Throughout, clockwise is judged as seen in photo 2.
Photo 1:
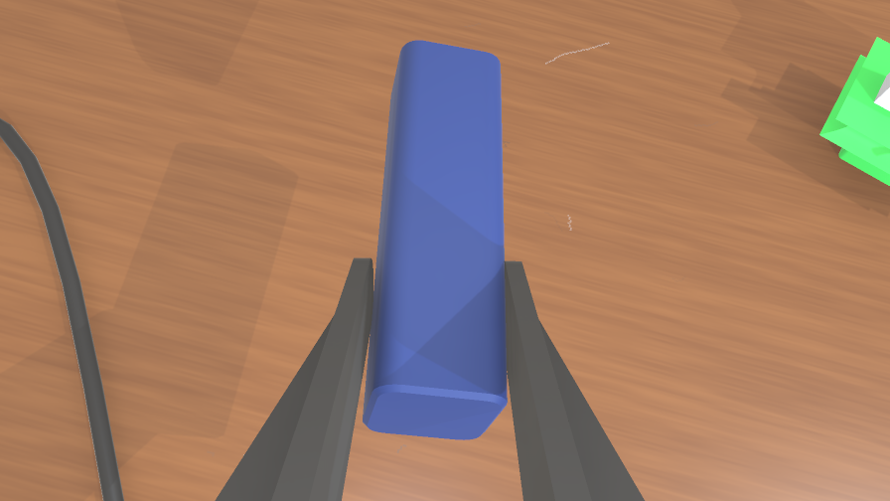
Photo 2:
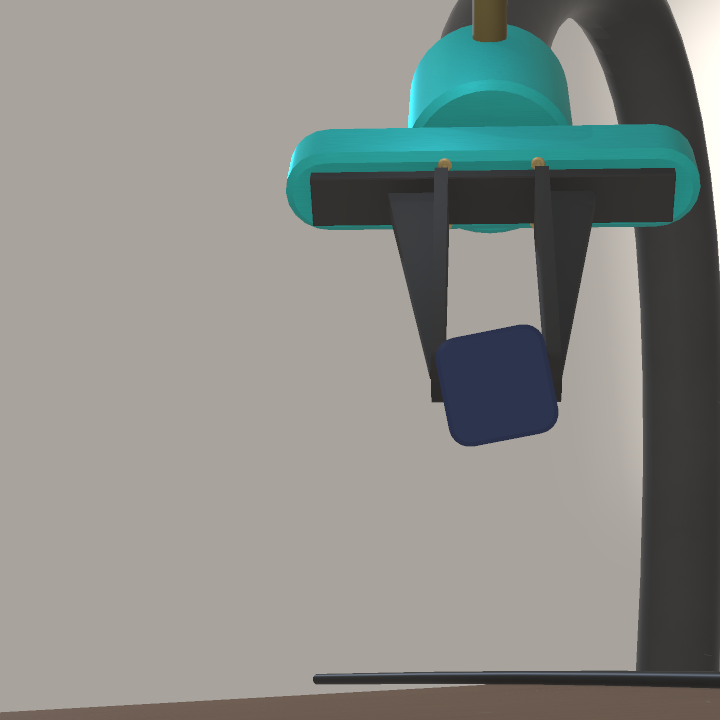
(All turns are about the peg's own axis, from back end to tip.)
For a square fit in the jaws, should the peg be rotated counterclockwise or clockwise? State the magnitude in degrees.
11° clockwise
